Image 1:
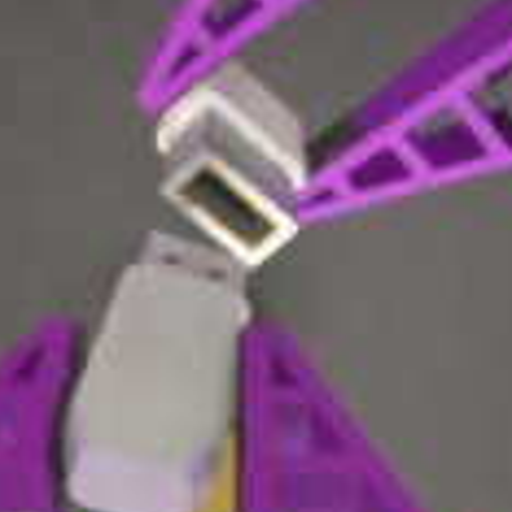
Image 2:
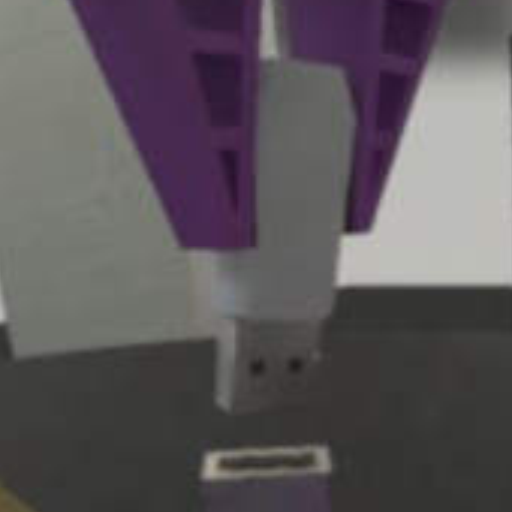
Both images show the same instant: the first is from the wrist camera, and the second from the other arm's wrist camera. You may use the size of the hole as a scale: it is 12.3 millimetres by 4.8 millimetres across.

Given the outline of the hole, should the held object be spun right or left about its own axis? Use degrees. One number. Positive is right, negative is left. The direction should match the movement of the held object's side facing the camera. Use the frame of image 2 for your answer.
-27
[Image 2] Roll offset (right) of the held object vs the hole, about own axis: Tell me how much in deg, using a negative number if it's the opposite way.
27
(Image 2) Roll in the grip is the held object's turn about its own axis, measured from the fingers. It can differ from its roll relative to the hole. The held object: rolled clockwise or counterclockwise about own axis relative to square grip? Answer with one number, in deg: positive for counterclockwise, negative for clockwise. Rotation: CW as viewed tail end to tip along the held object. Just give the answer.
-17
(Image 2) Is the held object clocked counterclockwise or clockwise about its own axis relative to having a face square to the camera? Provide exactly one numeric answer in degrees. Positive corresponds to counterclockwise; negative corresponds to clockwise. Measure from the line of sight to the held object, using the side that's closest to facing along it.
28
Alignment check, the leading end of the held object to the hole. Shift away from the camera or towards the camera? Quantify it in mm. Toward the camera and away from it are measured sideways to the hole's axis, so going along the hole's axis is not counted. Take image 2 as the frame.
Towards, 5.5 mm
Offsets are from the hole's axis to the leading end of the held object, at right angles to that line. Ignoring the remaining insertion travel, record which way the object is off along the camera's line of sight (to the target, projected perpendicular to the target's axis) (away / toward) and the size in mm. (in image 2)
Away, 5.5 mm
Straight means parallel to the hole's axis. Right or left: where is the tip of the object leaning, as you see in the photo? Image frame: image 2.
left
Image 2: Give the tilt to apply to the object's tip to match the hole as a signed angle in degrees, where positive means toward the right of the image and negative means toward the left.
+6°
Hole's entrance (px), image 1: (229, 209)
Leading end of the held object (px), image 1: (195, 260)
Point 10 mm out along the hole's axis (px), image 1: (227, 250)
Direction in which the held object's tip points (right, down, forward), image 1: [0.10, -0.59, 0.80]
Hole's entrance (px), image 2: (266, 462)
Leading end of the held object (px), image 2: (265, 404)
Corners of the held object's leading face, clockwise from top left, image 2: (214, 403), (297, 394), (314, 405), (229, 414)
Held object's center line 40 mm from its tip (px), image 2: (293, 87)
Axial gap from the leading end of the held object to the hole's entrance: 5.8 mm
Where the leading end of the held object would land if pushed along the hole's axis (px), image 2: (267, 445)
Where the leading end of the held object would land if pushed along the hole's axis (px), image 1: (197, 236)
